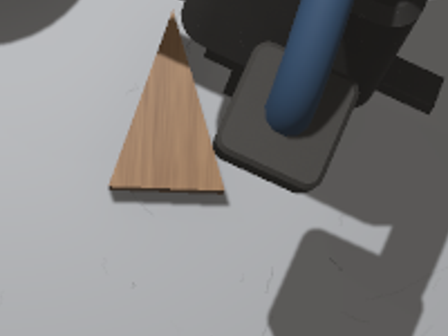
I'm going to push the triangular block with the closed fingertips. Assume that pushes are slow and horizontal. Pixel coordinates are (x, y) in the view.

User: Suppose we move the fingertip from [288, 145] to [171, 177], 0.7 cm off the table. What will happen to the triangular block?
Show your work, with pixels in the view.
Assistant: In the view, it goes mostly left.
The center of mass is at [168, 129].
The push's line passes below the center of mass.
Pushing left, below the center of mass, turns it clockwise.
Answer: It slides, and turns clockwise by about 45° (seen from above).
